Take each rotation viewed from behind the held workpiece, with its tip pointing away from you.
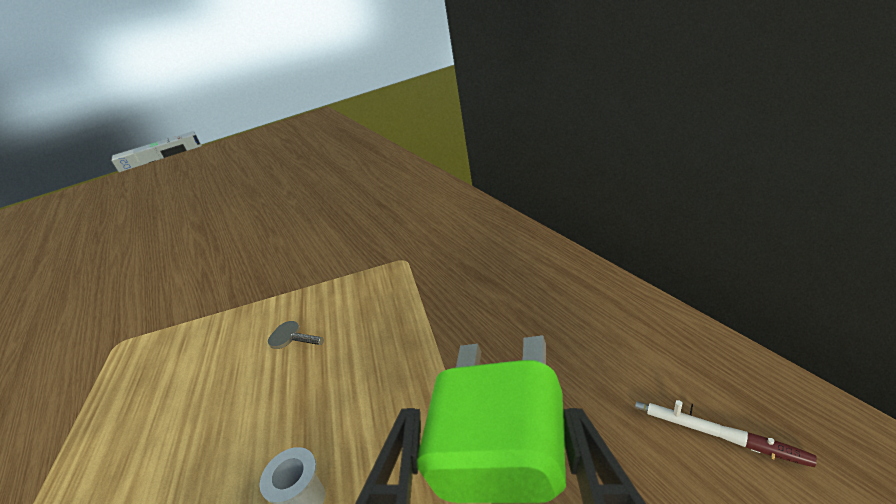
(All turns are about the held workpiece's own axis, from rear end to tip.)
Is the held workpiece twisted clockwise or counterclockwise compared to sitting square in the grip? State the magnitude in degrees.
Counterclockwise, 20 degrees
